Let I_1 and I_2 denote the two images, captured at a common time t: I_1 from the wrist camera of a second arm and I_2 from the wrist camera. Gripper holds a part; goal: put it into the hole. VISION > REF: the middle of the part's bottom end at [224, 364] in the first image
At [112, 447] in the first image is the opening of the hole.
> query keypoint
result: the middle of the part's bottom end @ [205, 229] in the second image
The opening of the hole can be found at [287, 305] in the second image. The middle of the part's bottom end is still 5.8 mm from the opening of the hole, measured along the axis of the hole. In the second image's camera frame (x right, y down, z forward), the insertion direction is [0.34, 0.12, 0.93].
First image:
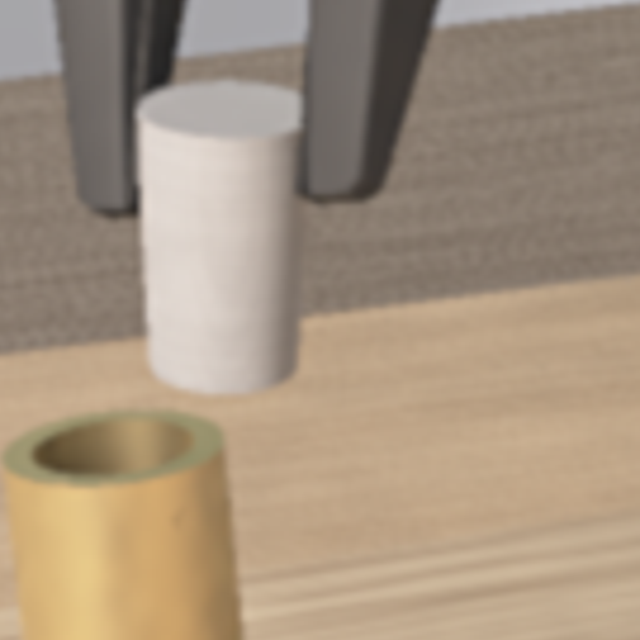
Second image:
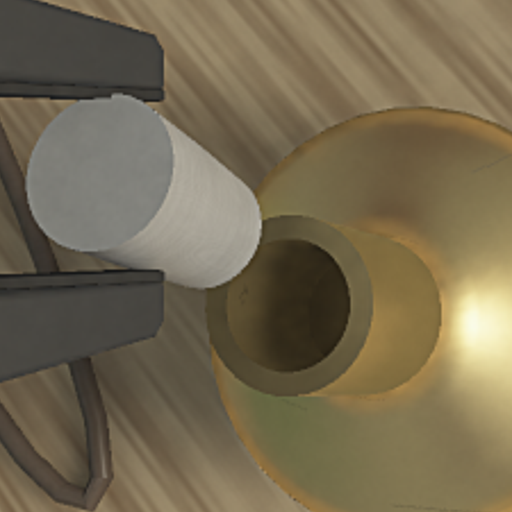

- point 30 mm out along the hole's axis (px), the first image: [76, 108]
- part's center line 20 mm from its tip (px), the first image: [227, 143]
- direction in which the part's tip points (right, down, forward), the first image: [0.01, 0.93, 0.37]
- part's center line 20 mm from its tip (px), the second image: [114, 180]
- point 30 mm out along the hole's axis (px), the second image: [151, 288]
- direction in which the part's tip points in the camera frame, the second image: [0.32, 0.25, 0.91]
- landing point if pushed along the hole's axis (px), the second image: [229, 234]
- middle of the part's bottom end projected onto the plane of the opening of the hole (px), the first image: [230, 428]

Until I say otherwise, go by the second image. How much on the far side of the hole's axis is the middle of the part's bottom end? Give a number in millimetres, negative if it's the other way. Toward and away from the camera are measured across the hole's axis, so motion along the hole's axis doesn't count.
8.2

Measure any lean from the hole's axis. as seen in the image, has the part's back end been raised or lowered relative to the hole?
it's been raised.

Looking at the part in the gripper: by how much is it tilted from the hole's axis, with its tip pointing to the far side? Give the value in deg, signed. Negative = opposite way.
0

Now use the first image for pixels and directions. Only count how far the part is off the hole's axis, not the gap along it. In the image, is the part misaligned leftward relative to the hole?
No

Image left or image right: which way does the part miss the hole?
Image right
